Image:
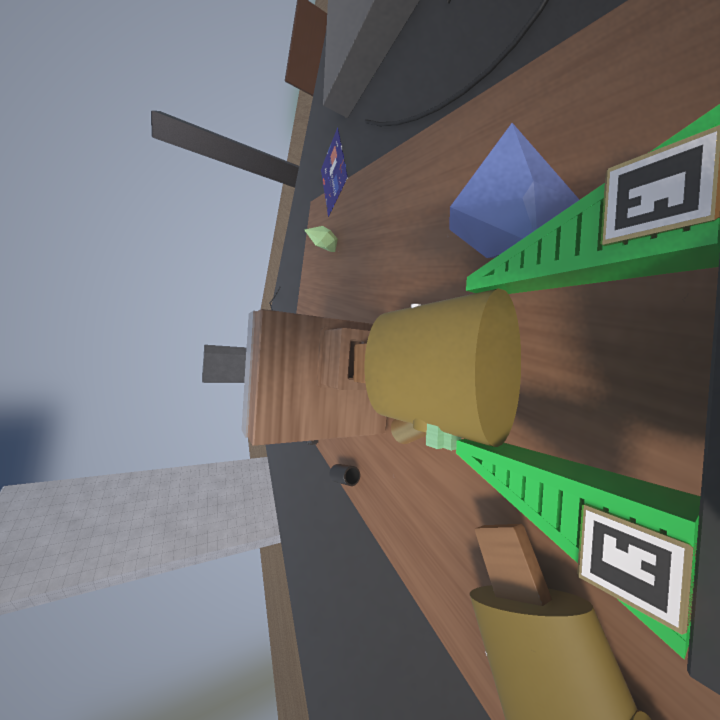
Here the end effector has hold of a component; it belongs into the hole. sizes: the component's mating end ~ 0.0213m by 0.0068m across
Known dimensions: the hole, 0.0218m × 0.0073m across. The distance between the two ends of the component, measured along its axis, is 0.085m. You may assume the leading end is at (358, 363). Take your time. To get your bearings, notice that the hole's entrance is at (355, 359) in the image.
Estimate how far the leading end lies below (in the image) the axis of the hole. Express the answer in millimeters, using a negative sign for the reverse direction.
1.8
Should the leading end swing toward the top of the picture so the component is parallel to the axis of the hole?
yes
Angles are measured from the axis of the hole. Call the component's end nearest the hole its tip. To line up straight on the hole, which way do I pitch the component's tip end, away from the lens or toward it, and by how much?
Away from the lens, 3°
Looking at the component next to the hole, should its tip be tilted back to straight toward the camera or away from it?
Its tip should be tilted back away from the camera.
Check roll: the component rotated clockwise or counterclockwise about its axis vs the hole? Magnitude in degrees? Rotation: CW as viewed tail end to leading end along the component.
counterclockwise, 1°
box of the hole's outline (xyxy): [349, 340, 362, 378]
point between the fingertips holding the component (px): (472, 366)
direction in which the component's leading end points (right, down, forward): [-0.54, -0.01, 0.84]
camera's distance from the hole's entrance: 16.7 cm
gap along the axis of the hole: 3.1 mm
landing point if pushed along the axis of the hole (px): (356, 362)
